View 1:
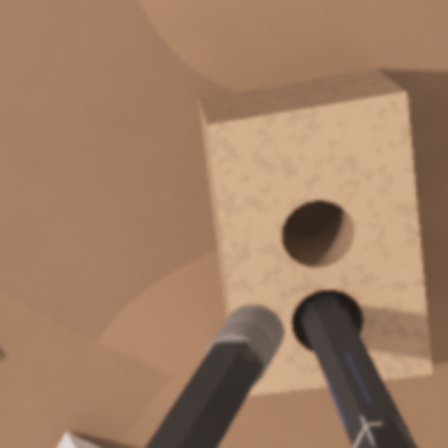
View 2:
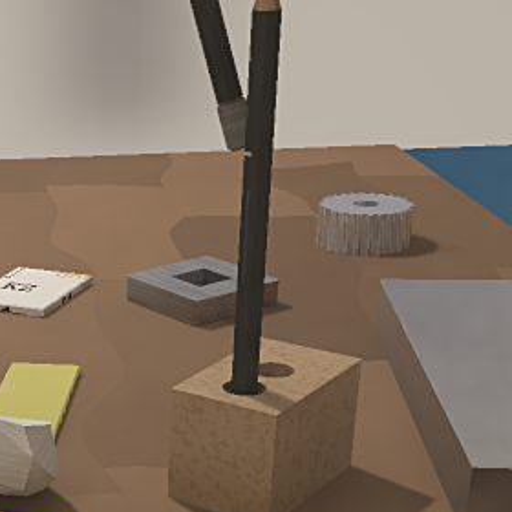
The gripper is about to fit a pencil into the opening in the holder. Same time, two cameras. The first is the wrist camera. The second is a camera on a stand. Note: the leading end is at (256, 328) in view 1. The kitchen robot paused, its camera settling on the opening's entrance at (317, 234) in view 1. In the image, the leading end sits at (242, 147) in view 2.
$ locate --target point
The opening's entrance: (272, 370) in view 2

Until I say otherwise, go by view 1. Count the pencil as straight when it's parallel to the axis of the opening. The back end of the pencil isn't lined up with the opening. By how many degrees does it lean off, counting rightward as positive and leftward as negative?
-16°
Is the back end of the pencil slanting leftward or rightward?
It slants leftward.
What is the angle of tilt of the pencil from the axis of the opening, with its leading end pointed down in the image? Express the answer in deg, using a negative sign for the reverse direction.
-8
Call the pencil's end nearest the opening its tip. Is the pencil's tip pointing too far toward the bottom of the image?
No
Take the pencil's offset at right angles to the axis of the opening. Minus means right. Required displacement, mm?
-14 mm
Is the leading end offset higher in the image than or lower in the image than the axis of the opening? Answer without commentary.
lower
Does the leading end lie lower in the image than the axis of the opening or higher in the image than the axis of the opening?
lower
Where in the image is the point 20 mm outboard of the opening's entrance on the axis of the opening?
(332, 262)
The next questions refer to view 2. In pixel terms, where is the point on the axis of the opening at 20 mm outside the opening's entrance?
(277, 298)
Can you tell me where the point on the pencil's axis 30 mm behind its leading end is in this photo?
(212, 31)
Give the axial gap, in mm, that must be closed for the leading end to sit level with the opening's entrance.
58 mm
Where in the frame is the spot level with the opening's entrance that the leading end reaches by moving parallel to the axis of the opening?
(231, 357)
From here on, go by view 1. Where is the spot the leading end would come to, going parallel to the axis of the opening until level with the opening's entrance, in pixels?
(229, 235)
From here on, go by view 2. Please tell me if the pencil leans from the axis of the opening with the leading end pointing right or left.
right
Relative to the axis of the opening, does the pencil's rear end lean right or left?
left
